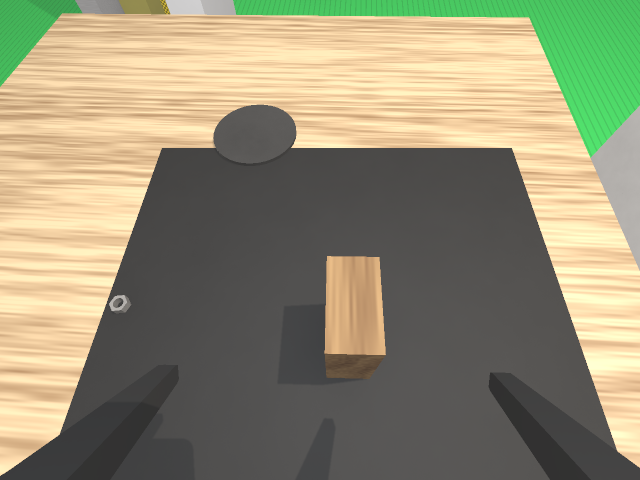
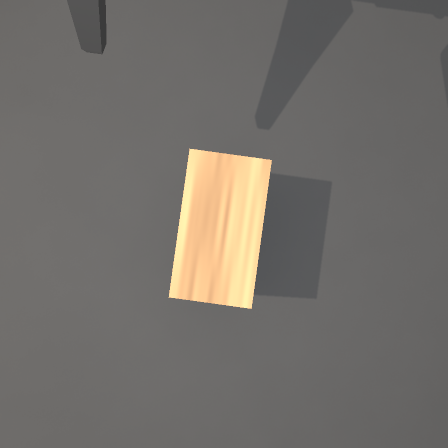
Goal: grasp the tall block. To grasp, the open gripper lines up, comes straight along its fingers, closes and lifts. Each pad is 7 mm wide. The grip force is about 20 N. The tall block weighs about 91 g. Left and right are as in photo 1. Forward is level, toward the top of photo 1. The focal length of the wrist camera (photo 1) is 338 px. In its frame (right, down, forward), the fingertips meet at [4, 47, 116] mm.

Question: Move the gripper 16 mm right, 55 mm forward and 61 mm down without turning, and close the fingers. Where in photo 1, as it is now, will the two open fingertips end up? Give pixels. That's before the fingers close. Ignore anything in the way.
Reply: [264, 290] and [449, 292]

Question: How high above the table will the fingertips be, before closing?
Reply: 81 mm

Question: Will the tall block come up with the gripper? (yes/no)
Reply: yes

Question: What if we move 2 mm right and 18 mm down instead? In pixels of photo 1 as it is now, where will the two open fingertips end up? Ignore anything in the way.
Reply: [200, 379] and [475, 386]

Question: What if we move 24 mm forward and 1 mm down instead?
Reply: [192, 306] and [471, 311]

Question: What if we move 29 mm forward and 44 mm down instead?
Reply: [224, 325] and [438, 329]

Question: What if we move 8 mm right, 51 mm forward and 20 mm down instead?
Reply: [232, 263] and [461, 266]

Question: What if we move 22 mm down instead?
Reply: [199, 380] and [466, 387]

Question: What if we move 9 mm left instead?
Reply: [151, 372] and [461, 379]

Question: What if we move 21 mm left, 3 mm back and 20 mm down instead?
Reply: [144, 387] and [414, 394]

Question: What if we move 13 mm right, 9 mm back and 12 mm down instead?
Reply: [222, 404] and [520, 412]
